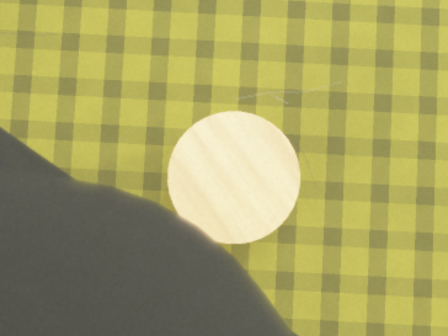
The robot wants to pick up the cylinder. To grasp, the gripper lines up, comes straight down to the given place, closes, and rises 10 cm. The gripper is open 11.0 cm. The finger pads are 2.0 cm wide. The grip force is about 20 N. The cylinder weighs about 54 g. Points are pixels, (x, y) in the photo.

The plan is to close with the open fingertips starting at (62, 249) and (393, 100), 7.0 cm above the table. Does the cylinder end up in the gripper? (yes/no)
yes
